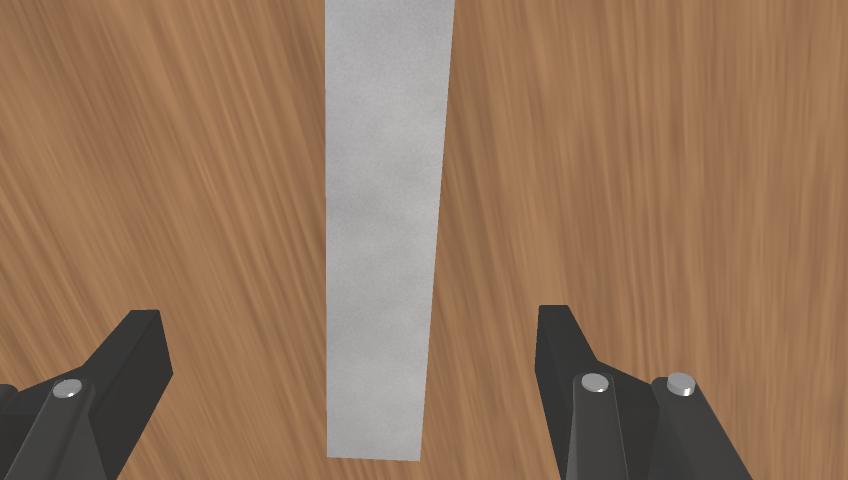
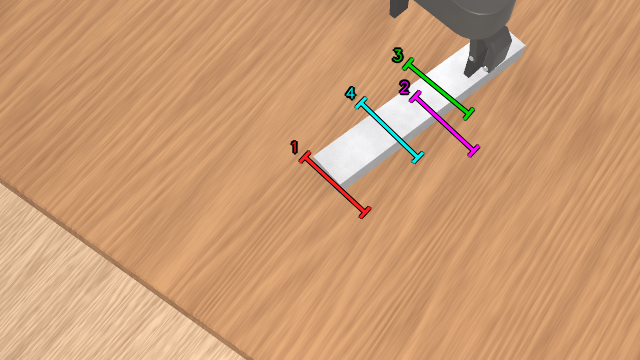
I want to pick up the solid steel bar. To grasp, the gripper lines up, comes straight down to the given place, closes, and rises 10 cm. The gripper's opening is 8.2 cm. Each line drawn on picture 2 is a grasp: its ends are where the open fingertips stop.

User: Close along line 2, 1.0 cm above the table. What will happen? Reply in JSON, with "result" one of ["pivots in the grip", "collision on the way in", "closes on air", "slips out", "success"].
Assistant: {"result": "collision on the way in"}

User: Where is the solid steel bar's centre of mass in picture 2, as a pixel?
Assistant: (422, 104)
